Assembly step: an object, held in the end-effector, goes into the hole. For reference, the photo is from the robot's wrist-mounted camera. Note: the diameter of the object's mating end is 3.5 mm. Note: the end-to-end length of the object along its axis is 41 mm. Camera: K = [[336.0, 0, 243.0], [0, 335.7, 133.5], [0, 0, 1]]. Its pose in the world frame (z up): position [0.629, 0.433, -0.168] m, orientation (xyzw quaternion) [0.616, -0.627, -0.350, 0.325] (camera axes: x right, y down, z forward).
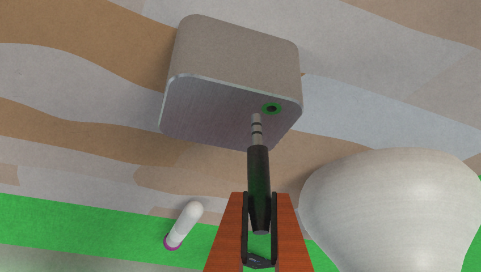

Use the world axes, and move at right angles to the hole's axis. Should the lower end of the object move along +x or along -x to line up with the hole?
-x
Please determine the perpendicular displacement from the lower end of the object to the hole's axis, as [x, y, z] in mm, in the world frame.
[-2.7, -5.6, 0.0]
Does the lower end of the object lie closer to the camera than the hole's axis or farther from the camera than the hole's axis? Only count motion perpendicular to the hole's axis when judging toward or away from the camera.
Closer
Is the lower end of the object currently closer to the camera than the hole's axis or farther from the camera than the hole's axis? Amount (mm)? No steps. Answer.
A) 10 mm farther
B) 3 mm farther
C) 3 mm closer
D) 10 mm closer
C
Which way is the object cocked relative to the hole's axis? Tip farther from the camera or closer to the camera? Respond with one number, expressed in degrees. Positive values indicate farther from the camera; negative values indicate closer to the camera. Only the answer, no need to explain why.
-1
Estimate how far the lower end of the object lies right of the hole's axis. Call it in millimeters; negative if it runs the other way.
-5
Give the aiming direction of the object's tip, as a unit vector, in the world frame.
[0.01, 0.04, -1.00]
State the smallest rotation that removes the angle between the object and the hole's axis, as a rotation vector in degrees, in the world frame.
[-2, 1, 0]
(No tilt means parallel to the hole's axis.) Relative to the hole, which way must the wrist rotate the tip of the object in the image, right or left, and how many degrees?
Right, 2 degrees
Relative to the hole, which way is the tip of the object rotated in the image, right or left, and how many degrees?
Left, 2 degrees
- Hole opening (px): [271, 108]
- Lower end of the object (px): [256, 114]
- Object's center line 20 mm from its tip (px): [258, 166]
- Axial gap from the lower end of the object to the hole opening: 5 mm
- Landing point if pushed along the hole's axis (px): [256, 104]
